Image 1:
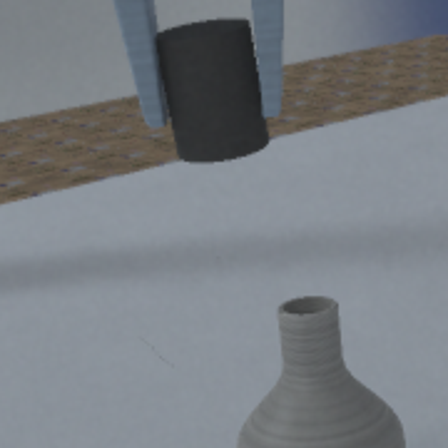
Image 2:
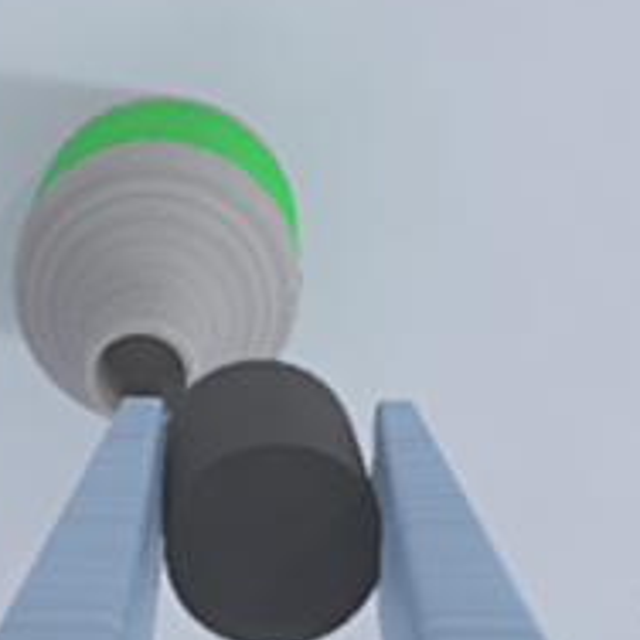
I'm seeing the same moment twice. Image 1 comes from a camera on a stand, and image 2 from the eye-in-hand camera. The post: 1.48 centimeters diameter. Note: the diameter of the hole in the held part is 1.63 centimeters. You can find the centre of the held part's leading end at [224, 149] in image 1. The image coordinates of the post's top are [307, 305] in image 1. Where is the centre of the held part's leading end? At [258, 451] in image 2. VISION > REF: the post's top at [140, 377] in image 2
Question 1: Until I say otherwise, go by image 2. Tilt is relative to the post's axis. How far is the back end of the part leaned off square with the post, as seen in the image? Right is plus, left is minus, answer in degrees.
3°
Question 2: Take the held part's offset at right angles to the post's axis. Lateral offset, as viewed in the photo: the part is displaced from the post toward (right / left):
Right
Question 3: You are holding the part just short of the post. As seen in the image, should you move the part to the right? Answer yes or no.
No
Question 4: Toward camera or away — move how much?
9 mm away from the camera.
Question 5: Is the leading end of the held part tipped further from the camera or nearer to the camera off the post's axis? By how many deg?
4° further
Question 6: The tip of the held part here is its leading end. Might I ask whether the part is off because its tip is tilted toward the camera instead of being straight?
No
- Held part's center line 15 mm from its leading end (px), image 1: [211, 82]
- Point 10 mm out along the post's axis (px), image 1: [303, 266]
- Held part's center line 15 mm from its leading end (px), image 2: [267, 503]
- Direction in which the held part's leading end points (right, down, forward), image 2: [-0.05, -0.38, 0.93]
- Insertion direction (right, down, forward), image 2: [0.01, -0.43, 0.90]
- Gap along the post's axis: 41 mm
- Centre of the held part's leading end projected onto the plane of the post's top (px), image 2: [259, 324]
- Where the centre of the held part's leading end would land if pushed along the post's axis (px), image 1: [244, 322]
